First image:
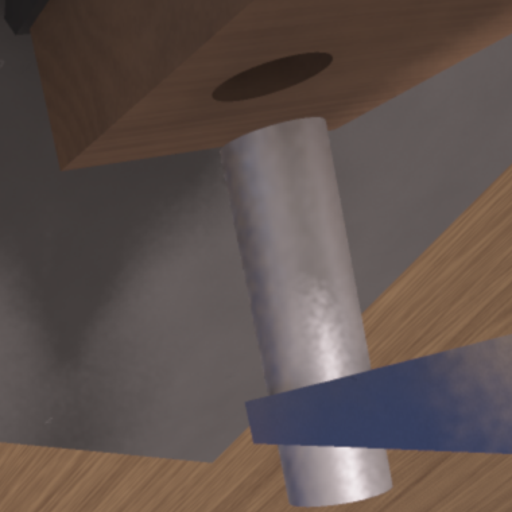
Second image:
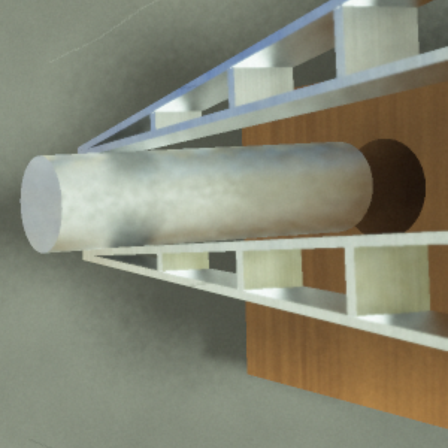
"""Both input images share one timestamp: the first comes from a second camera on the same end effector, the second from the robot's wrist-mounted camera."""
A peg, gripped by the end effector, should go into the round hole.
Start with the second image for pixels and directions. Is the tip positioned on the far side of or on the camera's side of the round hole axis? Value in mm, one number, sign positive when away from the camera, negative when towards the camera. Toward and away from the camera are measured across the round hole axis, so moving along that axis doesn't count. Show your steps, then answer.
The second image: tip at (336, 187), round hole at (381, 189)
The first image: tip at (271, 136), round hole at (271, 78)
Let g be the gap along the axis, d the offset away from the second image's camera, and s the offset downward in the second image
s ≈ -1.2 mm
In the second image it looks 8.7 mm out along the axis: 0.72 g + 0.7 d = 8.7
In the first image it looks 10.4 mm out along the axis: 0.97 g + 0.2 d + 0.14 s = 10.4
Solving: g = 10.6 mm, d = 1.6 mm
So: 1.6
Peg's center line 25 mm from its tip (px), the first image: (295, 263)
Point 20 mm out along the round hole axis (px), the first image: (290, 181)
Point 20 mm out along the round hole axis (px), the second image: (306, 194)
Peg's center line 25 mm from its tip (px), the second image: (239, 192)
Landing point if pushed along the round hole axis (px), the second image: (375, 184)
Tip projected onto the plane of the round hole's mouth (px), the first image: (261, 82)

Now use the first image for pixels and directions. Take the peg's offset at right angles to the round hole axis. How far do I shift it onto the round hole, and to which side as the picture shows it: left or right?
1.9 mm to the right

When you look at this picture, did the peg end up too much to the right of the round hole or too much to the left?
left
